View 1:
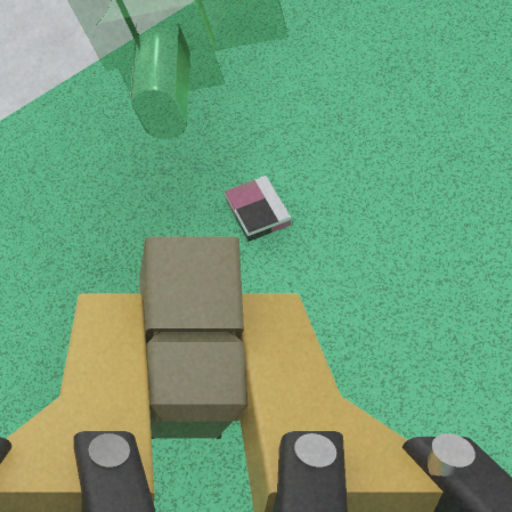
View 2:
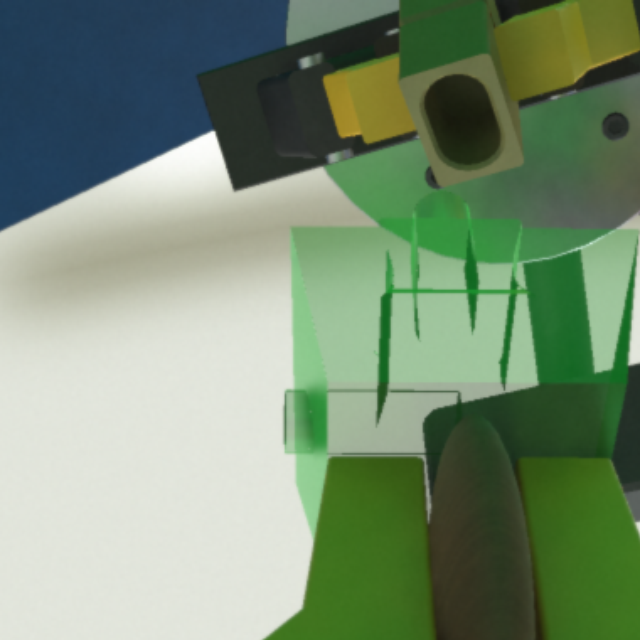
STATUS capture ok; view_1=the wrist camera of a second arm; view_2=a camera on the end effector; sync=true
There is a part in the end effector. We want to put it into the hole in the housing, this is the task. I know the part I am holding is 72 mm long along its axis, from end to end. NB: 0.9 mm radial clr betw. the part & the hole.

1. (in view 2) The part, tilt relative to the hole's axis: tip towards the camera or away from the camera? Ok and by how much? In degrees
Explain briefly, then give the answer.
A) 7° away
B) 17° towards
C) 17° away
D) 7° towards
If it were straight, the part would be seen about 40° from end-on
It's seen about 33° from end-on
Its back end leans 40 - 33 = 7° towards the camera, so its tip points away from the camera
Answer: A
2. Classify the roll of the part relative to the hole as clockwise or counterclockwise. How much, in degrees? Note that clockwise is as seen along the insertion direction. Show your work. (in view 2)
Across its tip, its midline runs from [412, 235] to [465, 236]
Matched to the hole, that would run from [413, 243] to [464, 227]
So it's rolled about 21° clockwise
Answer: 21° clockwise
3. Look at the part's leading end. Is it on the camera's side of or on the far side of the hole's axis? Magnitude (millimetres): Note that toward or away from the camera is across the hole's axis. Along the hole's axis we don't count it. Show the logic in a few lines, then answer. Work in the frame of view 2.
View 2: tip at [439, 235], hole at [463, 123]
View 1: tip at [159, 115], hole at [185, 261]
Let g be the gap along the axis, d the offset away from view 2's camera, and s the offset to the right in view 2
s ≈ -3.6 mm
In view 2 it looks 13.0 mm out along the axis: 0.58 g + 0.81 d + 0.01 s = 13.0
In view 1 it looks 22.2 mm out along the axis: 0.94 g + 0.33 d + 0.05 s = 22.2
Solving: g = 24.3 mm, d = -1.3 mm
Answer: 1.3 mm to the camera's side
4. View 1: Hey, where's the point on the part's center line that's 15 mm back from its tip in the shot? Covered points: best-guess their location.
[163, 37]
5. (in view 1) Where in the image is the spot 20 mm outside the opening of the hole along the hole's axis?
[181, 133]
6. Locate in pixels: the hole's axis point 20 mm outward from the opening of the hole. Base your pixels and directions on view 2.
[468, 220]
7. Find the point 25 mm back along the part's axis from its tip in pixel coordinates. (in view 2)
[452, 363]
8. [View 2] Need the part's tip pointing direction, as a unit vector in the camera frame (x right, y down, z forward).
[-0.01, -0.67, 0.74]
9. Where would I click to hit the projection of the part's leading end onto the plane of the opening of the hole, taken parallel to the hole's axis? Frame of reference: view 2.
[435, 116]
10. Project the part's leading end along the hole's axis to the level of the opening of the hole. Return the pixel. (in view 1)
[162, 266]
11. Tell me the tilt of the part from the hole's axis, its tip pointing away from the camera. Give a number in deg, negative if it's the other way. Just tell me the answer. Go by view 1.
-7
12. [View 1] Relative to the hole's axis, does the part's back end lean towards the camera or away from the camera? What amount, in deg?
7° away
